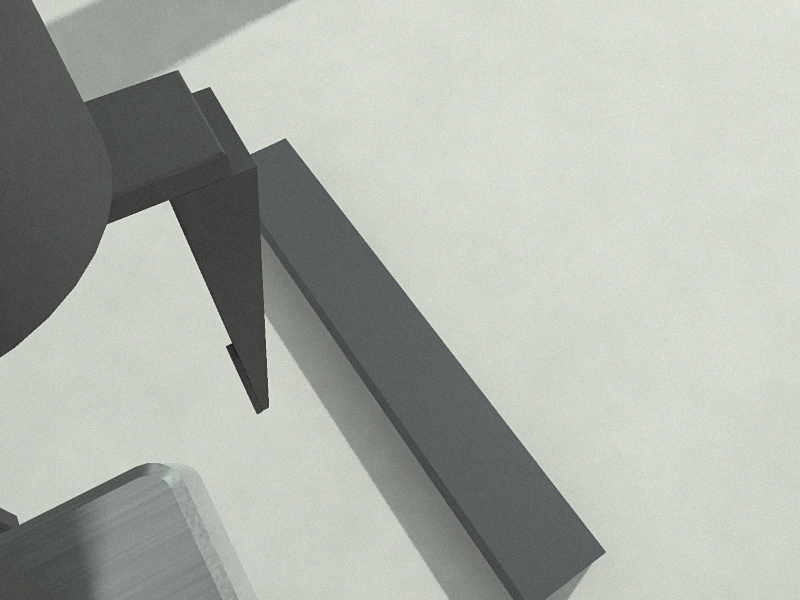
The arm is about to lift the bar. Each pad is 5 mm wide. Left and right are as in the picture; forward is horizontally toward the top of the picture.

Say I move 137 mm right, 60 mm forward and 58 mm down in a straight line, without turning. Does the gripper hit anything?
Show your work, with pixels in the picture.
Path of the gripper's tip: (142, 463) to (538, 364)
Height above the table: 62 mm to 4 mm
After 129 mm, a finger hits the bar at (397, 415).
Answer: Yes.
